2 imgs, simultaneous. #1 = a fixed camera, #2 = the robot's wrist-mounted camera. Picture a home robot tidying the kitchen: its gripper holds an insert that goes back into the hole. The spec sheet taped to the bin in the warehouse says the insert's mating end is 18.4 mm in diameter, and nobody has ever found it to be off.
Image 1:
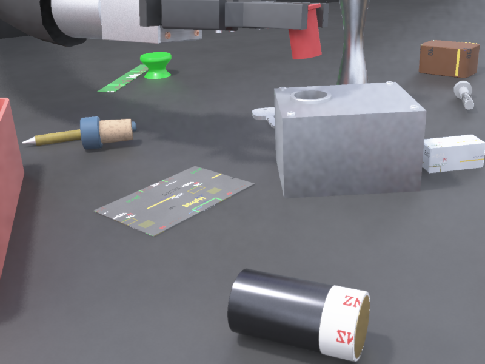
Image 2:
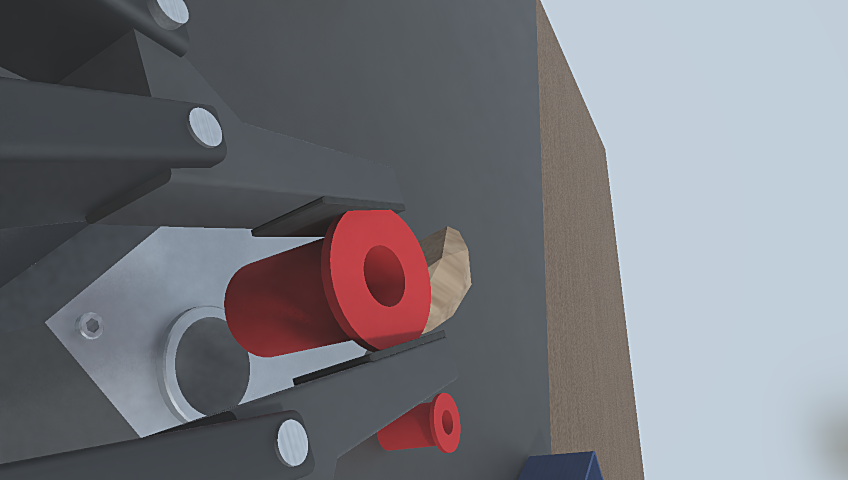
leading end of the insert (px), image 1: (307, 56)
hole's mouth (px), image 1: (310, 94)
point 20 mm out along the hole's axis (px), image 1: (310, 63)
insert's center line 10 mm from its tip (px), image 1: (304, 40)
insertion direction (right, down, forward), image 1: [0.05, 0.92, 0.39]
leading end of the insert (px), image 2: (265, 309)
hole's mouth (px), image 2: (215, 365)
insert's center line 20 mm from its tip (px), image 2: (339, 288)
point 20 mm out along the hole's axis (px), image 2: (287, 351)
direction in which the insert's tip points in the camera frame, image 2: [-0.79, 0.24, 0.57]
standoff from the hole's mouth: 22 mm
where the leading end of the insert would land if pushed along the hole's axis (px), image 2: (184, 328)
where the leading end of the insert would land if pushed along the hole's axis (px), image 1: (307, 90)

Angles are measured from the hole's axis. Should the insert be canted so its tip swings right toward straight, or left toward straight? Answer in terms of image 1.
Left

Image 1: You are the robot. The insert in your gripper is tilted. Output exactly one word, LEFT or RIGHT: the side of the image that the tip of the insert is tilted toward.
RIGHT

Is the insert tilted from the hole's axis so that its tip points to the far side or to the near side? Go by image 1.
near side

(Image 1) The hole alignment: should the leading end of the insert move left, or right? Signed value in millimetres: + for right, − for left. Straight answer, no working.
2

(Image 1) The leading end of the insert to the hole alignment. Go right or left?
right

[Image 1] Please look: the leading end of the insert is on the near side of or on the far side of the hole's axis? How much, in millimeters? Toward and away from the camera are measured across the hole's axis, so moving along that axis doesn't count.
far side, 11 mm

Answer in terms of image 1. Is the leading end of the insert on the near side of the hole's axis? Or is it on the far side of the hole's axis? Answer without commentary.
far side

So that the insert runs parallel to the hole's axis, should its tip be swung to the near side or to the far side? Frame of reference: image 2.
near side
